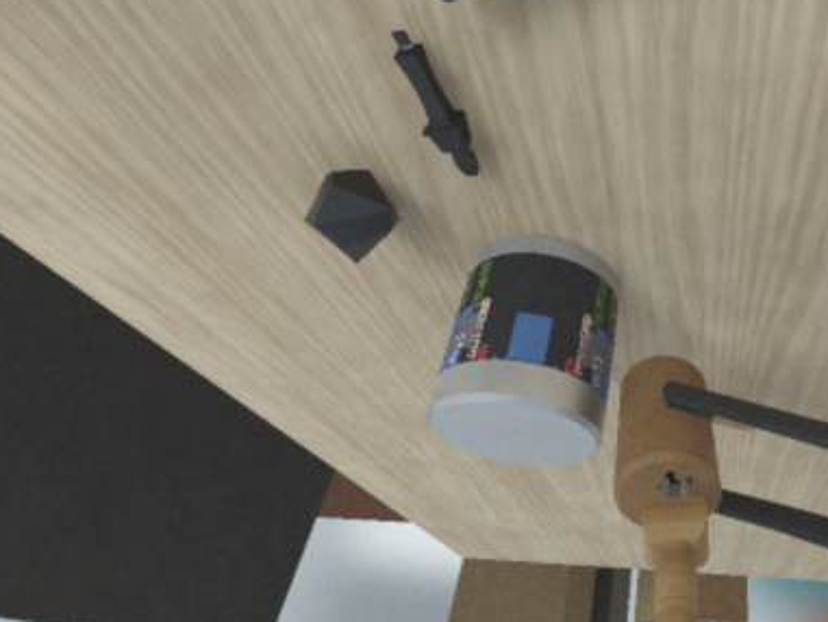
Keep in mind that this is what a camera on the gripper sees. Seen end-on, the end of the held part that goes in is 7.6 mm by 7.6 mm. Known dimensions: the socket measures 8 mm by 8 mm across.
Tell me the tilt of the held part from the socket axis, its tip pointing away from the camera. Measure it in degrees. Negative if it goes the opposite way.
9
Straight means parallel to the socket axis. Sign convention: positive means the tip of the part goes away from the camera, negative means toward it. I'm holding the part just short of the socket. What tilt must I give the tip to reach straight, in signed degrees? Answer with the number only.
-9
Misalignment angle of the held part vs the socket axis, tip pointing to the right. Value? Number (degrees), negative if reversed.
2
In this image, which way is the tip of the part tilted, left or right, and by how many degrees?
Right, 2 degrees
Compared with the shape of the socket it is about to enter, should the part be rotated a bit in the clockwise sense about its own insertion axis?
Yes
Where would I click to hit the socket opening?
(675, 483)
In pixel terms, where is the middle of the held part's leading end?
(675, 488)
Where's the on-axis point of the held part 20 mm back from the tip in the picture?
(675, 536)
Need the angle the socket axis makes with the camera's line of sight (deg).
45
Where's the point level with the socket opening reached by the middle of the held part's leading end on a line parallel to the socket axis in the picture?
(674, 483)
